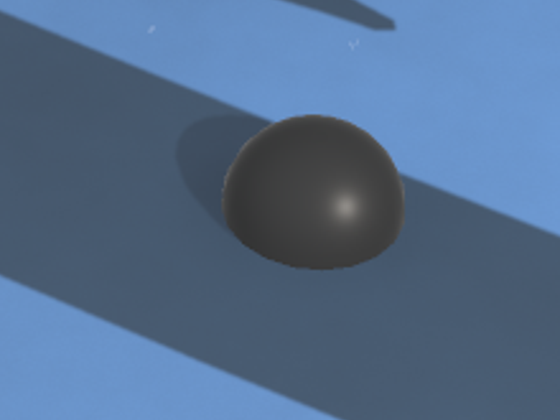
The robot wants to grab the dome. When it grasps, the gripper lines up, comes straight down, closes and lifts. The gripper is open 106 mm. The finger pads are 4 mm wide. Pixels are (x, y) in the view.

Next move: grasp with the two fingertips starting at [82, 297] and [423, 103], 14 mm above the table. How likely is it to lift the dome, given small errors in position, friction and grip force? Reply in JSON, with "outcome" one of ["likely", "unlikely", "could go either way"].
{"outcome": "could go either way"}
